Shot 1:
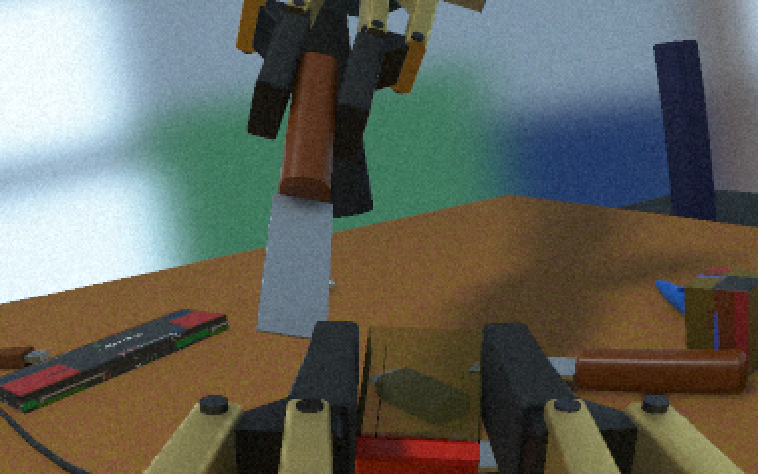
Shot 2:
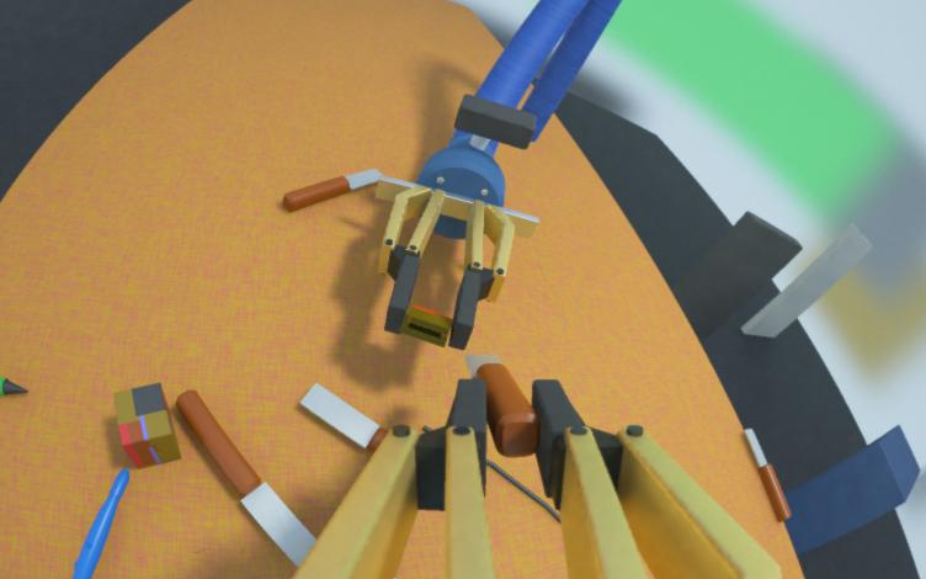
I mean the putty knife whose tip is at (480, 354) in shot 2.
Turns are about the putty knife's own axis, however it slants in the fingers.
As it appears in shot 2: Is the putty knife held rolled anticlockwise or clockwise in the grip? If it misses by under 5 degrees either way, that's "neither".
neither
